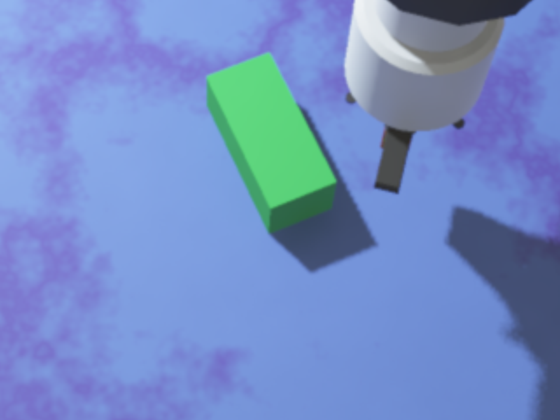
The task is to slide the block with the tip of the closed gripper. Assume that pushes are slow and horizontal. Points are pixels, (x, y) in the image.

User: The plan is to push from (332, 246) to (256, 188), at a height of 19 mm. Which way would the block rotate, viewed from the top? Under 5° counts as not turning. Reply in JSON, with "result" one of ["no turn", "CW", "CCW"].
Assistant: {"result": "CW"}
